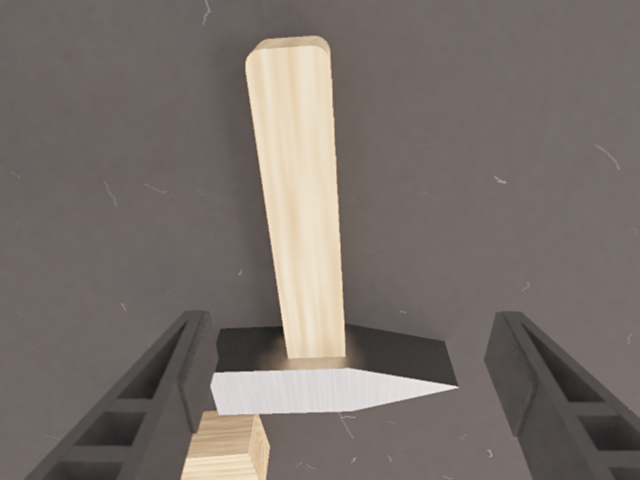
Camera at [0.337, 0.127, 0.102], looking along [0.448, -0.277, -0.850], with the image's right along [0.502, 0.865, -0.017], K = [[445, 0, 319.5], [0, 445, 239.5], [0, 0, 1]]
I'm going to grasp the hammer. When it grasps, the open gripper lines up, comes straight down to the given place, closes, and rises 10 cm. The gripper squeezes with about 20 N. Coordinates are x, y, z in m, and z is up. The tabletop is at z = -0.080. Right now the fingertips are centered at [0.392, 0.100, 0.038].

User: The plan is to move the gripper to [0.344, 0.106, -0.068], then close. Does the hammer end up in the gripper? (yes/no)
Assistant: no

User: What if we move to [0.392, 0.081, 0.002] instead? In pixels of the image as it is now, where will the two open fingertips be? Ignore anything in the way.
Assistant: [188, 267] and [381, 267]

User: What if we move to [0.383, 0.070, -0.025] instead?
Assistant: [165, 213] and [328, 213]

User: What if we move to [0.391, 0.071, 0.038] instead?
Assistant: [102, 382] and [352, 384]

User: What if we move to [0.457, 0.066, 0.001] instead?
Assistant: [273, 414] and [424, 415]

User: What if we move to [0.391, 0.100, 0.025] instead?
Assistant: [225, 291] and [469, 291]

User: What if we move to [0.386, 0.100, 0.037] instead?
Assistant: [198, 309] and [476, 310]

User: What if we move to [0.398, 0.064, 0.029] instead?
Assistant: [119, 379] and [338, 381]
